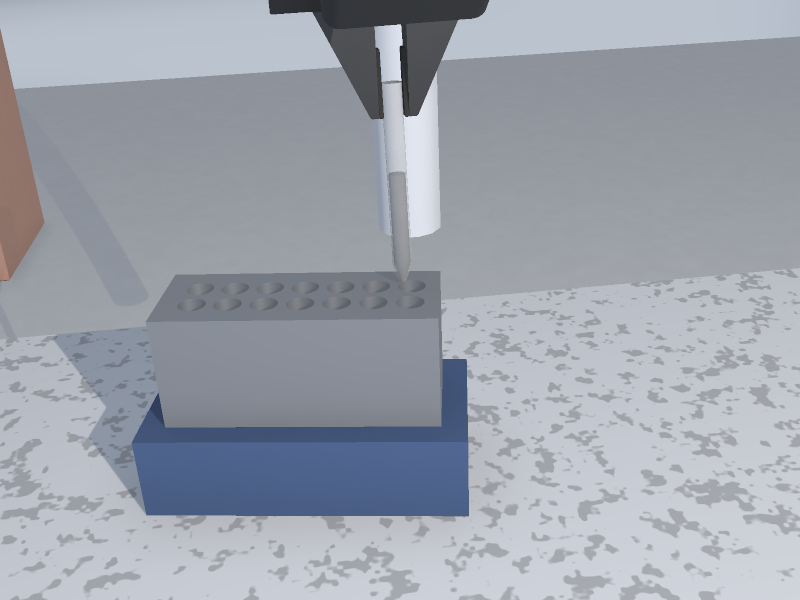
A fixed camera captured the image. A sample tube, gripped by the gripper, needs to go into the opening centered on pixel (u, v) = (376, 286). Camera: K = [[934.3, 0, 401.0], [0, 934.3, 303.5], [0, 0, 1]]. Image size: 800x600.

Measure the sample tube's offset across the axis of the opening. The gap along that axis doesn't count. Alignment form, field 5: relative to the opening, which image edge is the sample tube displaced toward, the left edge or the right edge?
Right edge
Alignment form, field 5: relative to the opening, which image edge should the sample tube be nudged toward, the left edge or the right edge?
Left edge
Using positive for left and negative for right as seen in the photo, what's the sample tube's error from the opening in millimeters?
-12.3 mm
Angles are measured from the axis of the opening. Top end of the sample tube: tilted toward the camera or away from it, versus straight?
Away
